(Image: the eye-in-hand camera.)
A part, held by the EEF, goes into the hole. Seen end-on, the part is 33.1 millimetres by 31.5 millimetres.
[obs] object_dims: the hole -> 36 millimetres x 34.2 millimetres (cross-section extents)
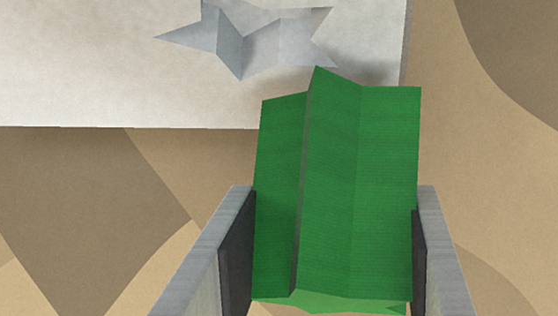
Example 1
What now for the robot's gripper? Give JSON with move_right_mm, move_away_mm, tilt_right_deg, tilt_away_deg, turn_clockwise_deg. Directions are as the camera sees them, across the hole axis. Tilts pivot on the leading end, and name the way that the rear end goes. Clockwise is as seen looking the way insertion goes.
{"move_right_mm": -18.6, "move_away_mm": -11.4, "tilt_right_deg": 3, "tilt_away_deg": 0, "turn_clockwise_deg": 0}
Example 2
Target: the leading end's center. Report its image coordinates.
[347, 105]
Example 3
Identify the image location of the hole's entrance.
[254, 38]
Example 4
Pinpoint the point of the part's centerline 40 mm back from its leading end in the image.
[333, 303]
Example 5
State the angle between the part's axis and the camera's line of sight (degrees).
66 degrees
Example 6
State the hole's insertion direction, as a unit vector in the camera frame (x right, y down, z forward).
[0.01, -0.96, 0.26]
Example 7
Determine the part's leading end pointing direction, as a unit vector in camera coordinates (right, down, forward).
[0.06, -0.96, 0.27]
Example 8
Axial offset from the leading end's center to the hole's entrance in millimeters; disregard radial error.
7.2 mm
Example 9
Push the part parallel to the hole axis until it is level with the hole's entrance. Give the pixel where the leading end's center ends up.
[348, 72]
